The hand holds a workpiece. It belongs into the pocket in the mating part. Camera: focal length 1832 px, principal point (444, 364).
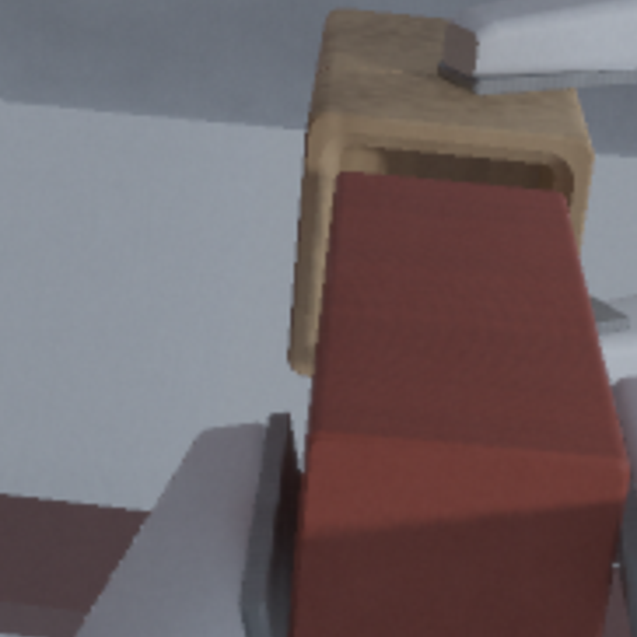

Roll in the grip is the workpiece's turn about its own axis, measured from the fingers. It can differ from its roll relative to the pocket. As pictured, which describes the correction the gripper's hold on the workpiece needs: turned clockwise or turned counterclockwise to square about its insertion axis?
It needs to be turned counterclockwise.
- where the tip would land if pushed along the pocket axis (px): (437, 221)
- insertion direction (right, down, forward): [-0.02, -0.41, 0.91]
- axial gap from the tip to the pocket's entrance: 18.9 mm
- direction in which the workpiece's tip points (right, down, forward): [-0.02, -0.41, 0.91]
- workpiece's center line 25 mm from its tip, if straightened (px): (443, 395)
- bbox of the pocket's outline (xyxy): [322, 149, 557, 368]
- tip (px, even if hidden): (439, 287)
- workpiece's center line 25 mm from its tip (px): (444, 394)
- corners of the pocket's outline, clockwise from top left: (340, 149), (557, 170), (529, 368), (322, 348)
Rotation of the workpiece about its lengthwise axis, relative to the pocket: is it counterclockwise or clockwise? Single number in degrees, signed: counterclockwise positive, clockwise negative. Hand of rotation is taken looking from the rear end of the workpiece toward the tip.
0
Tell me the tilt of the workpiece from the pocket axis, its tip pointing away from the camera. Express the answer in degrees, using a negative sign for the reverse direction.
0
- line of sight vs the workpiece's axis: 22°
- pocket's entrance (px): (437, 261)
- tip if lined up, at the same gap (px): (440, 330)
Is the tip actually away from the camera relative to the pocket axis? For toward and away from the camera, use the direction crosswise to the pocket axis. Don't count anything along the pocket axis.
no
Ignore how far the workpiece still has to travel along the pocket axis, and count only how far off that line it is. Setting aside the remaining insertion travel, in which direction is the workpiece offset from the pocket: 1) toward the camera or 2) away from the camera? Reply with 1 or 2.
1
